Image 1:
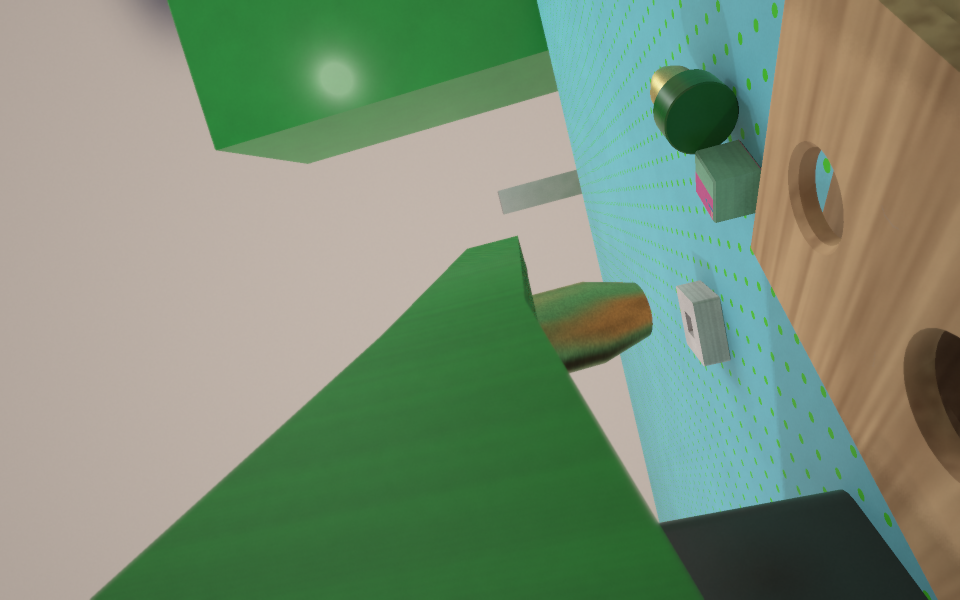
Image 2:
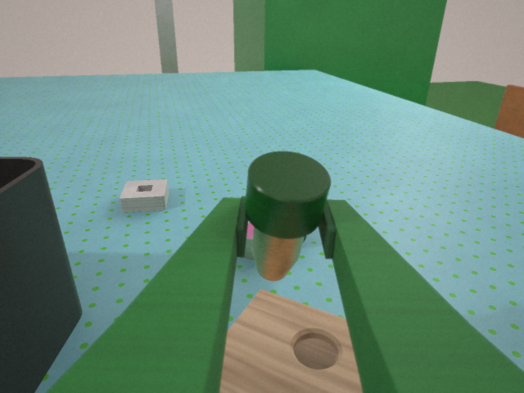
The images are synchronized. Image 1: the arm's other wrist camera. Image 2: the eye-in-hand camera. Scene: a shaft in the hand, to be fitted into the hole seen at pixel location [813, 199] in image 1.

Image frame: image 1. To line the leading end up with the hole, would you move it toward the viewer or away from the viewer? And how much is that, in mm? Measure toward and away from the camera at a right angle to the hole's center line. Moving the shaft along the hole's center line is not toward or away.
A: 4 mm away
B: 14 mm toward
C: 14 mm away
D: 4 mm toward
B

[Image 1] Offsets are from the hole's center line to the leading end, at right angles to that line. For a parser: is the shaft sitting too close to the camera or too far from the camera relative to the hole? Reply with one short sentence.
It is too far from the camera.

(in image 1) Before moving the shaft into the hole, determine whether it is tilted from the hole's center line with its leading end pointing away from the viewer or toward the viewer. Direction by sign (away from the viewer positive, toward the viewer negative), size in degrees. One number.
15

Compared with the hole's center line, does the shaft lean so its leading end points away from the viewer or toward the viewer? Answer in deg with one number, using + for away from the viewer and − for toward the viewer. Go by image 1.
15

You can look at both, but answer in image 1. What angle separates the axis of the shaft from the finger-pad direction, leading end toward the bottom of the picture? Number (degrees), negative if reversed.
5

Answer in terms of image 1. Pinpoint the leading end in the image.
[639, 309]

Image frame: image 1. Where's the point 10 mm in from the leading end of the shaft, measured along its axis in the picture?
[591, 322]

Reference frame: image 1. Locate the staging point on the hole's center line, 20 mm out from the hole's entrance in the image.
[692, 229]

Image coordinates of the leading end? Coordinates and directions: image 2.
[272, 268]

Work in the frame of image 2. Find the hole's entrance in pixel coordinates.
[316, 347]

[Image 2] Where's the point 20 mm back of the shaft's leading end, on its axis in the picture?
[279, 228]

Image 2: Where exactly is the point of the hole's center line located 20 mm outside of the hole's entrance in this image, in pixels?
[320, 306]

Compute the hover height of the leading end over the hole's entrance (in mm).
30

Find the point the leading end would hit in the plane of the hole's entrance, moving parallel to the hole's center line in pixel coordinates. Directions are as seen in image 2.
[270, 331]

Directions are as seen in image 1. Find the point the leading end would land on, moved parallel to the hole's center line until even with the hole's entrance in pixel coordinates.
[798, 272]

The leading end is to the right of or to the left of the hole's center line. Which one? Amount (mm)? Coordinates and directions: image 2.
18 mm left

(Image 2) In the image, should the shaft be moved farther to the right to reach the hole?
Yes
